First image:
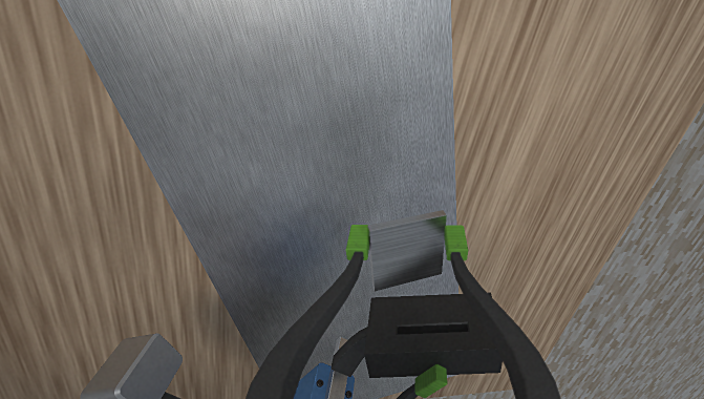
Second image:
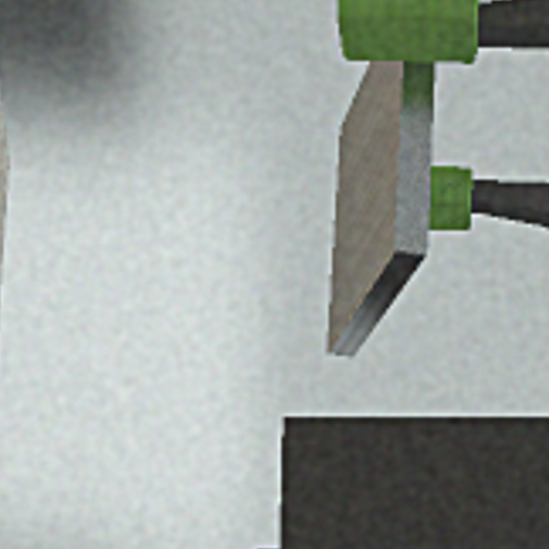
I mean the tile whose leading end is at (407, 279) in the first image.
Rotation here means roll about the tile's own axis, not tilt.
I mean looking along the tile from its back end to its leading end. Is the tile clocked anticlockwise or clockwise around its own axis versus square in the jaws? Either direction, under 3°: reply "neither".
anticlockwise
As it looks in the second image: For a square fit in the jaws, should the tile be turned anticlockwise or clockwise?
anticlockwise
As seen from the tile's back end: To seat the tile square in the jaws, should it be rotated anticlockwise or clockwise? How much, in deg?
clockwise, 19°
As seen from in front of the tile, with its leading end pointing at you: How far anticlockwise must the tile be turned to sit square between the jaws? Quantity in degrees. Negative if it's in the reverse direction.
19
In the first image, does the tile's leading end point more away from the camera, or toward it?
away
